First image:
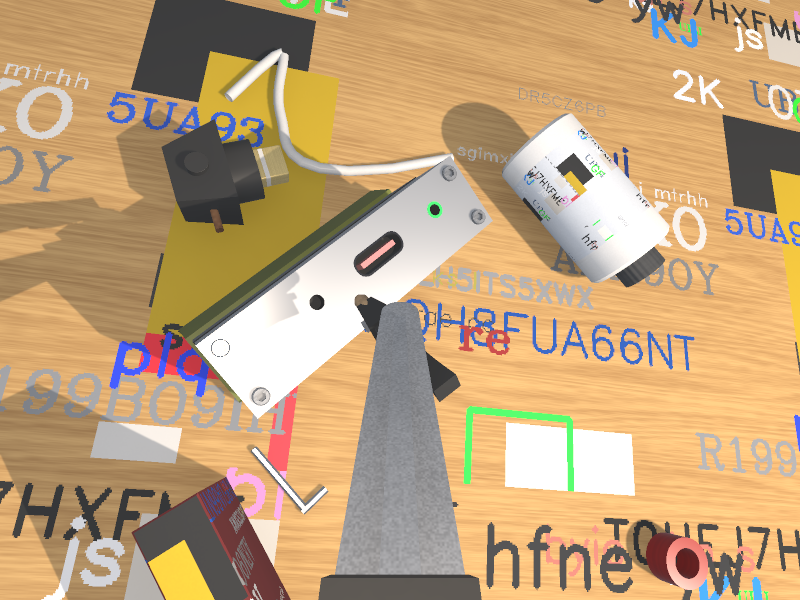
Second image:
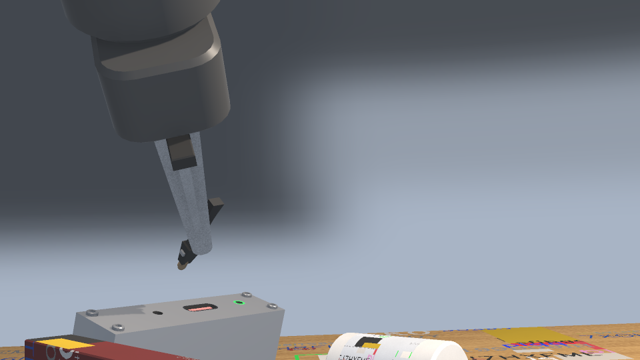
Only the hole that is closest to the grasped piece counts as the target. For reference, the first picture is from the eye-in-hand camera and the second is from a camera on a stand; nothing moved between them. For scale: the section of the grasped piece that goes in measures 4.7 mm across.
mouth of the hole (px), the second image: (157, 312)
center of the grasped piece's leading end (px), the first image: (358, 298)
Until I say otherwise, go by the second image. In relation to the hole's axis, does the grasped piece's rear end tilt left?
no
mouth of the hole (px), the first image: (317, 302)
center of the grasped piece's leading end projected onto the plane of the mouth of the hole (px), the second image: (172, 314)
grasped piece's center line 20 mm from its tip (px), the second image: (194, 242)
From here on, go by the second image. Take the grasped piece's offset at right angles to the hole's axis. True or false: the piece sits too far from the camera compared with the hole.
True
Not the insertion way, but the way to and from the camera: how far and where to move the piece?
0.8 mm closer to the camera
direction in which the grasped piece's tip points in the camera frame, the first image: [-0.51, -0.45, 0.73]
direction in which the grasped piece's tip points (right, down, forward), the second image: [-0.45, 0.72, 0.53]
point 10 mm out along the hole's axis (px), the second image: (161, 294)
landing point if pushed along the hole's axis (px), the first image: (337, 301)
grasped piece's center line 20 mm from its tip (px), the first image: (389, 329)
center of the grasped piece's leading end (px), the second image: (180, 268)
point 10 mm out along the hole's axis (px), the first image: (323, 301)
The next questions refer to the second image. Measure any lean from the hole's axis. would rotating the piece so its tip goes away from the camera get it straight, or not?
no
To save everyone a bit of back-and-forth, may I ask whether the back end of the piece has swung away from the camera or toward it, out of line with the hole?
Toward
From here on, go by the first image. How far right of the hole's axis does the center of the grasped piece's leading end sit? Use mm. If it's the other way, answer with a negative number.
+7.6
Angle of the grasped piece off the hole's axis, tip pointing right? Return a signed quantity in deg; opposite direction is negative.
-11
